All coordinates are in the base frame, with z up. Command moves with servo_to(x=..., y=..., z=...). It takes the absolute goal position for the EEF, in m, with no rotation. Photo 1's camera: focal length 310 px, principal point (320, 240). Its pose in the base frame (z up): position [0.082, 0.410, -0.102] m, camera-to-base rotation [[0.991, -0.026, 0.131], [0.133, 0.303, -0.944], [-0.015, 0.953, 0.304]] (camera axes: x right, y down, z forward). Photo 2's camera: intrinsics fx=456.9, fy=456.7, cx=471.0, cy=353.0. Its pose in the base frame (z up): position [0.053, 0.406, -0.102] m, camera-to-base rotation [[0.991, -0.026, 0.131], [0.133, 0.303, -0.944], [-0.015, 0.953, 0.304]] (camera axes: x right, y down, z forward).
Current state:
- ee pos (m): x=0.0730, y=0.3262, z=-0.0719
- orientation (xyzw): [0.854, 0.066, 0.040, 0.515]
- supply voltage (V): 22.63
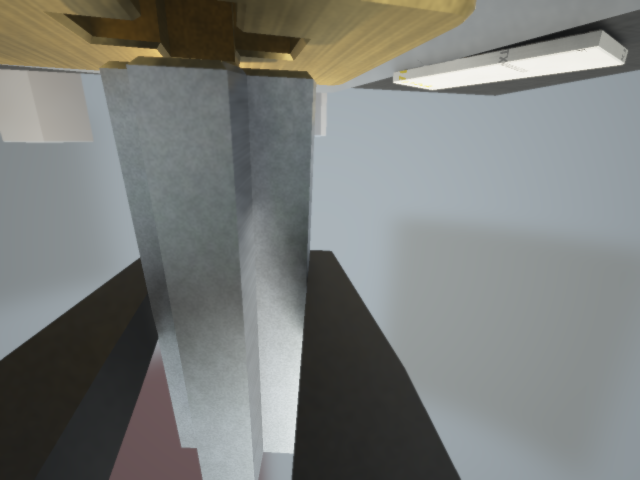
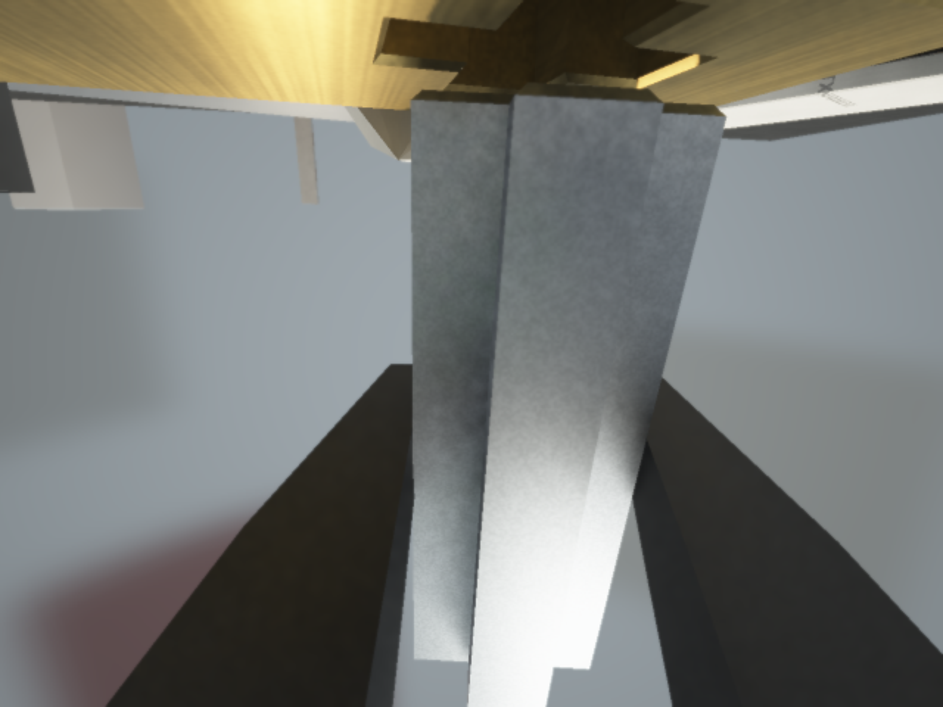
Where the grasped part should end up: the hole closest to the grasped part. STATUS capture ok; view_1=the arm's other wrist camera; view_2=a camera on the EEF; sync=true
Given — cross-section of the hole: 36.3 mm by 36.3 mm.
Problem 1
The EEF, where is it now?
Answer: x=0.0730, y=0.3262, z=-0.0719
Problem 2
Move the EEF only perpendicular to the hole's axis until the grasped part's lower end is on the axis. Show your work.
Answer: Now at x=0.0730, y=0.3262, z=-0.0719
Move by x=-0.0034, y=0.0009, z=0.0000
x: 0.0730 - 0.0034 = 0.0696
y: 0.3262 + 0.0009 = 0.3271
z: -0.0719 + 0.0000 = -0.0719
Answer: servo_to(x=0.0696, y=0.3271, z=-0.0719)
